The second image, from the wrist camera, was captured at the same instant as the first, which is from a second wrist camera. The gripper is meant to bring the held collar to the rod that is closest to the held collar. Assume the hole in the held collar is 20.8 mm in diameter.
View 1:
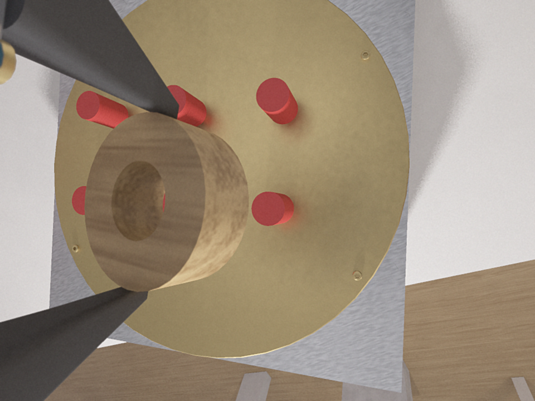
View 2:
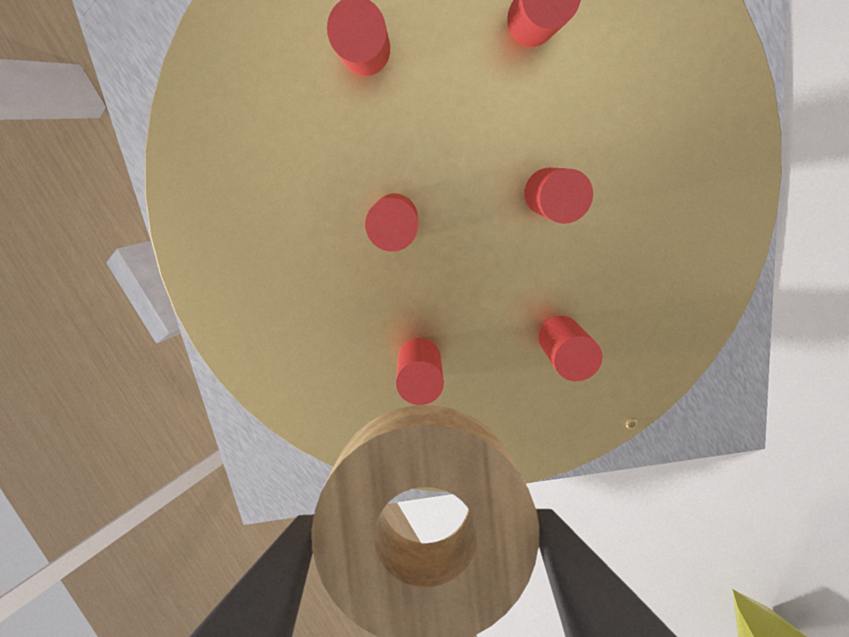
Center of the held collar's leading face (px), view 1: [186, 203]
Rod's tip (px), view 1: [267, 208]
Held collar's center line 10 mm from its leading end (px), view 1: [161, 202]
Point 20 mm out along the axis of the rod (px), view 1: [256, 208]
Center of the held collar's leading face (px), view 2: [425, 500]
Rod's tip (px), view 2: [420, 383]
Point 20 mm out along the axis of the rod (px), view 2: [420, 408]
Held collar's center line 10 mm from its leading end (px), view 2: [425, 519]
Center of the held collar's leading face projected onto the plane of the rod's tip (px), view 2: [422, 371]
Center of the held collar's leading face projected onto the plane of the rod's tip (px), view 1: [259, 205]

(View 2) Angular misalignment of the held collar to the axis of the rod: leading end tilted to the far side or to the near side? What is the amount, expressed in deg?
14° to the far side

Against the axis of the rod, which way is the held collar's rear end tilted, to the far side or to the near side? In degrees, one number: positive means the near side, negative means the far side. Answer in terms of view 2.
14

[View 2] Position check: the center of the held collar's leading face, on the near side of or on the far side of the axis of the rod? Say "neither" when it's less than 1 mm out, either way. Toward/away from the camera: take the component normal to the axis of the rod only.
Near side

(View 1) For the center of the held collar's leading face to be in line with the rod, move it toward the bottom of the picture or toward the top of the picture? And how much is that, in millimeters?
1.8 mm down
